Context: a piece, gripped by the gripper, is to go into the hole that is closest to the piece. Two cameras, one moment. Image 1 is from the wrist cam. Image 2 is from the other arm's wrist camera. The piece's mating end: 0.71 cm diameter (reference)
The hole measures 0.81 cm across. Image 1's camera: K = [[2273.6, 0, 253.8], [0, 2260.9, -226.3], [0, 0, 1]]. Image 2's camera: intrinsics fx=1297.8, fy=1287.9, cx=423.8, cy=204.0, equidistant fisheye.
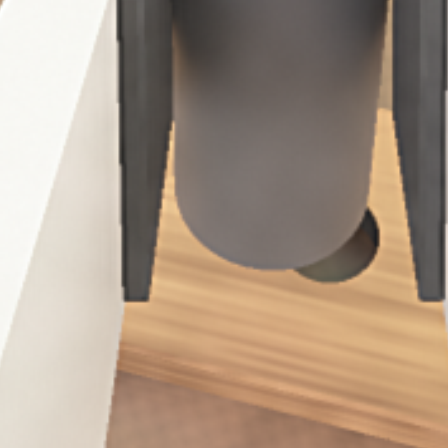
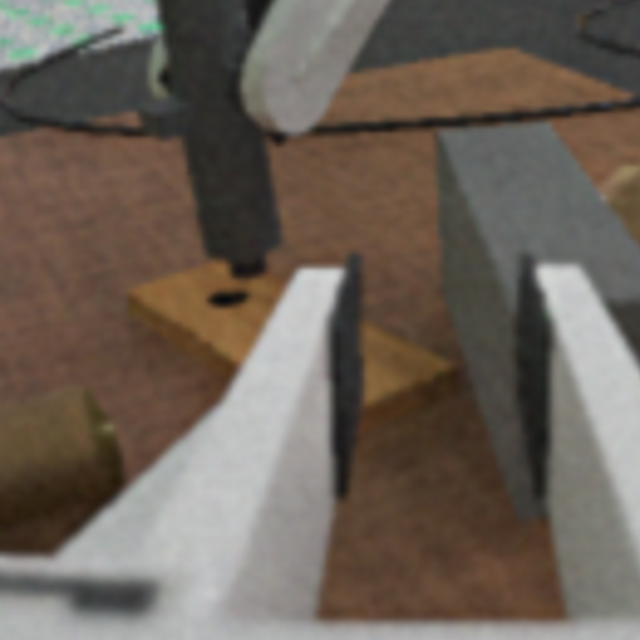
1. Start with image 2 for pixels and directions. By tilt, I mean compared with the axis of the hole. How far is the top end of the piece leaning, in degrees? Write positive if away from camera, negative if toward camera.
-2°
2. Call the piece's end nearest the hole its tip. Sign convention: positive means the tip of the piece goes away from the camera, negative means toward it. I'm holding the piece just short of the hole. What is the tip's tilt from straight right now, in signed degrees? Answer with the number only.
2
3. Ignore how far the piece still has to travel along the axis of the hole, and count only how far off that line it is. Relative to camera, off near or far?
Near
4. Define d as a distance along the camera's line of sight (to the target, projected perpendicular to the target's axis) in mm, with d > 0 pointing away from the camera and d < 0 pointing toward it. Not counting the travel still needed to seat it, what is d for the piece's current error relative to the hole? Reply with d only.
-2.2
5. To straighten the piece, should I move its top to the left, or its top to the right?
Top to the right
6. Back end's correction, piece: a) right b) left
a
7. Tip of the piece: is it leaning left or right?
Right.
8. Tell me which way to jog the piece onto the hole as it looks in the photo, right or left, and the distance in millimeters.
Left, 4.4 millimeters
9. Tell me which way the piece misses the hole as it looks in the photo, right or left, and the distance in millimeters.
Right, 4.4 millimeters
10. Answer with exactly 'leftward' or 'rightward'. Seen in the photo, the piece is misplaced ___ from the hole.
rightward
